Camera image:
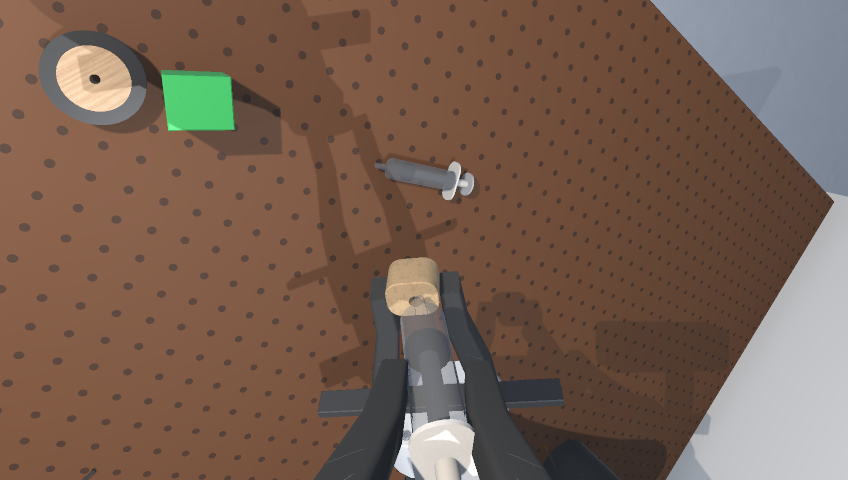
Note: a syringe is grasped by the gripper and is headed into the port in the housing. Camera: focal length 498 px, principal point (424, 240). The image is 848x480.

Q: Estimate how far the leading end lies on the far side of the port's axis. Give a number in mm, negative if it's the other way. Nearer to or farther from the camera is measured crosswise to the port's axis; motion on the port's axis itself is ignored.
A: -7.5
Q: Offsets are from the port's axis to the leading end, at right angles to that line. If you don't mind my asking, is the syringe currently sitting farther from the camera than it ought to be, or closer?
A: closer
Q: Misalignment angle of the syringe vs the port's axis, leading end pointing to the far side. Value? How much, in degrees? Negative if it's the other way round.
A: 3.5
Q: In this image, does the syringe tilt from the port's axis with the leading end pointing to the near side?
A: No
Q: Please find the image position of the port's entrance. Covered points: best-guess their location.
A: (415, 301)
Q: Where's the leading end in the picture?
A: (419, 299)
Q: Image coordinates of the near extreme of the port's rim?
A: (415, 296)
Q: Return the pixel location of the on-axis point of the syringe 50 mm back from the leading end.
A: (437, 407)
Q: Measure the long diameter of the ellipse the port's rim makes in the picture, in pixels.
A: 14 px
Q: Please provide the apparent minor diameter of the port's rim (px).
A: 10 px
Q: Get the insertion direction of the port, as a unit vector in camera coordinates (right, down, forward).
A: [0.03, -0.56, 0.83]
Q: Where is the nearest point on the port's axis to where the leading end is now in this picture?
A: (414, 313)
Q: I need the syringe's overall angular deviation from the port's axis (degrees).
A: 8.8 degrees
